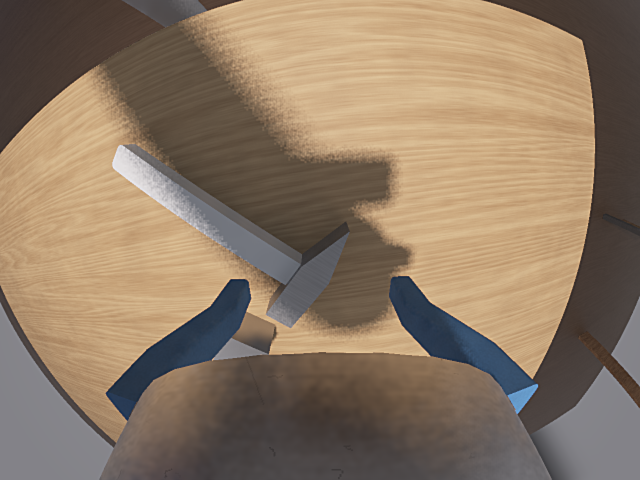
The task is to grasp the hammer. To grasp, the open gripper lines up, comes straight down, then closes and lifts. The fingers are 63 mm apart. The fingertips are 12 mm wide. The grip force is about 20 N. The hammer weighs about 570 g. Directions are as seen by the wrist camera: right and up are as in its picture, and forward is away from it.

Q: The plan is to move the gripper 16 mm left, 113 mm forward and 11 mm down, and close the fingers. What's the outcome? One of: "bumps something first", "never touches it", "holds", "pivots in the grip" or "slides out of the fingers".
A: holds

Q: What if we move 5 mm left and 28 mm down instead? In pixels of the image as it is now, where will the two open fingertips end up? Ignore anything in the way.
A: [242, 346] and [376, 345]

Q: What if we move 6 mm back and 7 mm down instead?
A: [247, 309] and [392, 306]
